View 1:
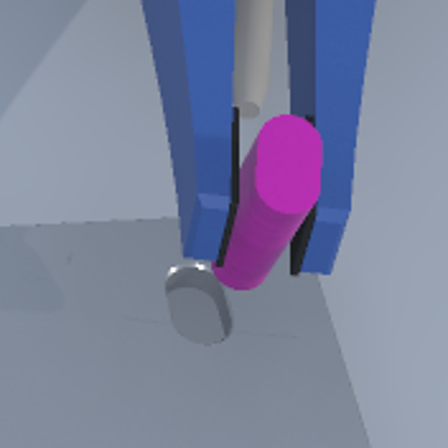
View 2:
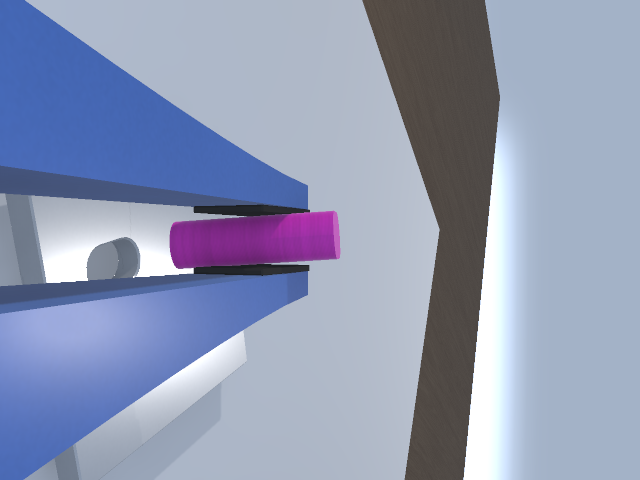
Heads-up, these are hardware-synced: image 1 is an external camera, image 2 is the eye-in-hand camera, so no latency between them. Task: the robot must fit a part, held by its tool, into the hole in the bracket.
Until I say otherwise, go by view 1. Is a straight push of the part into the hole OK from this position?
No. Tilt the part's tail end 7° left and 16° away from the camera, pivoting on its leading end. Twist it 13° counterclockwise, as seen from its tail end. Shift the part 4.6 mm left. Then guide it straight in.
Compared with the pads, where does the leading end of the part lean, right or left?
left
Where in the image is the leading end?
(241, 244)
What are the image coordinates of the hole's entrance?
(198, 303)
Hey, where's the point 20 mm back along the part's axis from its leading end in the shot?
(267, 199)
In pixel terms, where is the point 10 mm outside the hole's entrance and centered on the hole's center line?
(207, 268)
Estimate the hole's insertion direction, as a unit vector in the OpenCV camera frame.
[-0.03, 0.68, 0.73]
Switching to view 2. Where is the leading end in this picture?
(182, 245)
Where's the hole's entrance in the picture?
(115, 264)
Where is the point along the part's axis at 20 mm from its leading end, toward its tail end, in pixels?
(271, 239)
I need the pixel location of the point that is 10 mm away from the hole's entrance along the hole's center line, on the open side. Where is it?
(150, 265)
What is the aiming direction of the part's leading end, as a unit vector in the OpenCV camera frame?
[-0.99, 0.06, 0.10]
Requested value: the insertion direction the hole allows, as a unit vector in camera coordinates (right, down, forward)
[-0.92, 0.00, 0.39]
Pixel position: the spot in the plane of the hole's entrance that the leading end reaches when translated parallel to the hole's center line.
(116, 245)
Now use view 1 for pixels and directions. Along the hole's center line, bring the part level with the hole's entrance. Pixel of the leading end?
(224, 308)
